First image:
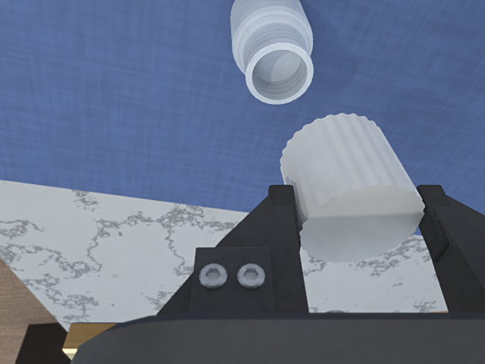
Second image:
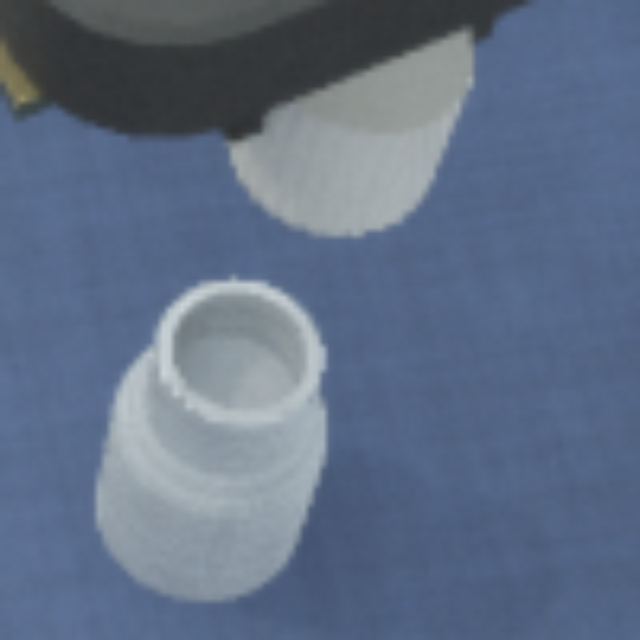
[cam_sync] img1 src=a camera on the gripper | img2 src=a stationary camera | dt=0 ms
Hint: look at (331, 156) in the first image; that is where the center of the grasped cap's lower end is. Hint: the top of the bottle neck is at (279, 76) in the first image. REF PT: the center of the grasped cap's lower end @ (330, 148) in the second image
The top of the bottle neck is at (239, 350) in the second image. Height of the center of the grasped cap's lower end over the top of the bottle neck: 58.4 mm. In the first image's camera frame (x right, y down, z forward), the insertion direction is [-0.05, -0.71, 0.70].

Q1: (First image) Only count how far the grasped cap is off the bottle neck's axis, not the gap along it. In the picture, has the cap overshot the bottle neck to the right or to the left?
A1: It has overshot to the right.

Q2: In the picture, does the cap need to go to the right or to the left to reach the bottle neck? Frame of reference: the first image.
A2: It needs to go to the left.

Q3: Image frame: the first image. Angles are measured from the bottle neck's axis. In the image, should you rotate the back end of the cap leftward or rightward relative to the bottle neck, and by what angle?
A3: Leftward, 3°

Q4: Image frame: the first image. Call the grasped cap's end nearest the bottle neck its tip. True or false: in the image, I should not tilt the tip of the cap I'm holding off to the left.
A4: True
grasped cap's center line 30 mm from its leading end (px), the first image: (360, 226)
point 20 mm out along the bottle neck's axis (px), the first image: (285, 100)
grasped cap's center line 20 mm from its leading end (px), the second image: (354, 81)
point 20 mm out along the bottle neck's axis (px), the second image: (254, 295)
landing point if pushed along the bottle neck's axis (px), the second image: (282, 318)
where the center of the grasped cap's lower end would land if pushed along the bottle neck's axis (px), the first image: (303, 70)

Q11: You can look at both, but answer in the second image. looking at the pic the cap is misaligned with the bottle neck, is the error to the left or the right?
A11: to the right

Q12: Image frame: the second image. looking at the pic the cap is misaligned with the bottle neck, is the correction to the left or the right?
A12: to the left
